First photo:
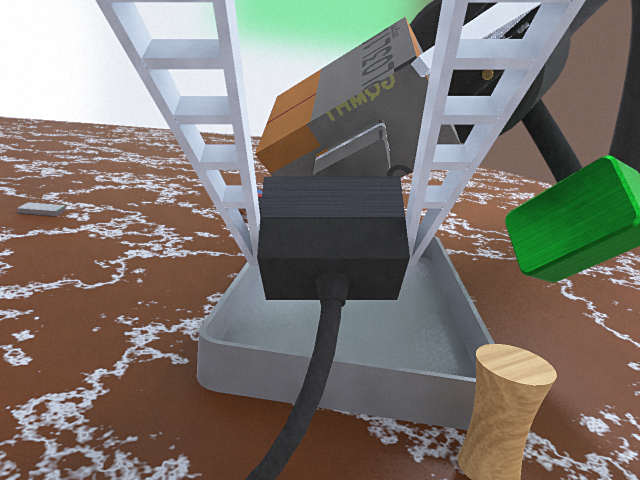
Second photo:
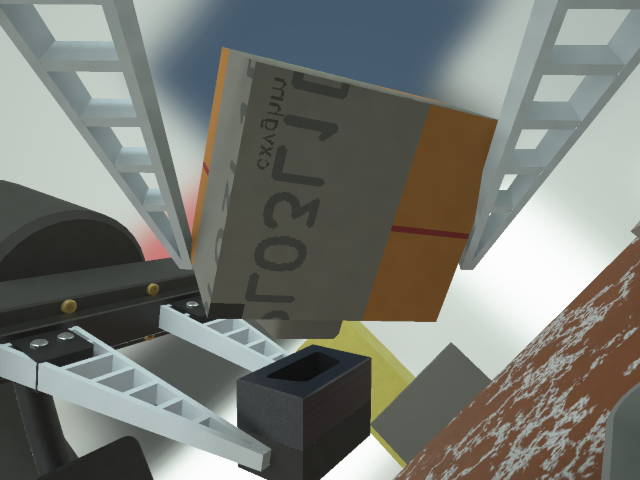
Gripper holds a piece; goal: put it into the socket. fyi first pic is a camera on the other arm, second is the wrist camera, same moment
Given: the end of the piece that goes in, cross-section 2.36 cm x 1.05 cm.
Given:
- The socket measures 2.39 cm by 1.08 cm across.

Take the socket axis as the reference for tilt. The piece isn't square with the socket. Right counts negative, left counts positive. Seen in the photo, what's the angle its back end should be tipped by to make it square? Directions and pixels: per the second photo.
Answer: 13°
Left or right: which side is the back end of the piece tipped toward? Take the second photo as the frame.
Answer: Right
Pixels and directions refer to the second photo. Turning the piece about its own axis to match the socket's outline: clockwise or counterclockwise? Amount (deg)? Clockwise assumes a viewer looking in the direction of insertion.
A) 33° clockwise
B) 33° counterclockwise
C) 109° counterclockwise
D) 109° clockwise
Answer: B
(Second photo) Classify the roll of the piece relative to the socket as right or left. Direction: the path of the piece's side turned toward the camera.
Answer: Left
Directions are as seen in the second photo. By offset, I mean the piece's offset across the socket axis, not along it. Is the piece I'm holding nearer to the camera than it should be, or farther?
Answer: It's nearer than it should be.
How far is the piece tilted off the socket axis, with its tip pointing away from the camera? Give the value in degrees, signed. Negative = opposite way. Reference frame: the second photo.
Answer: 15
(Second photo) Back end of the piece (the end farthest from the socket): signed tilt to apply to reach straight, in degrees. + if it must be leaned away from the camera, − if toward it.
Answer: 15°
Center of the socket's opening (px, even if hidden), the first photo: x=331, y=201
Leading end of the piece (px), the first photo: x=355, y=170
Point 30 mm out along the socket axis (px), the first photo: x=330, y=122
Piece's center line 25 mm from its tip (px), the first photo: x=356, y=132
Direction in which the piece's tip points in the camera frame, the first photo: [-0.07, 0.60, -0.79]
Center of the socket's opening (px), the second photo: x=308, y=367
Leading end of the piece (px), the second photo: x=300, y=327
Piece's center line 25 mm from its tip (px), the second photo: x=324, y=237
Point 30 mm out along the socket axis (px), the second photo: x=308, y=257
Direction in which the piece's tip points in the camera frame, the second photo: [-0.24, 0.91, 0.35]
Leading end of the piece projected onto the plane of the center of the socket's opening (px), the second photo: x=300, y=377
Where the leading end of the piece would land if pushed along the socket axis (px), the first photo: x=357, y=207
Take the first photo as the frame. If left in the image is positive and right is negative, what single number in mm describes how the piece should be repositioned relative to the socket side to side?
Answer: +7.0 mm
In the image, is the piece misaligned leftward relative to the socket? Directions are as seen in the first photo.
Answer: No
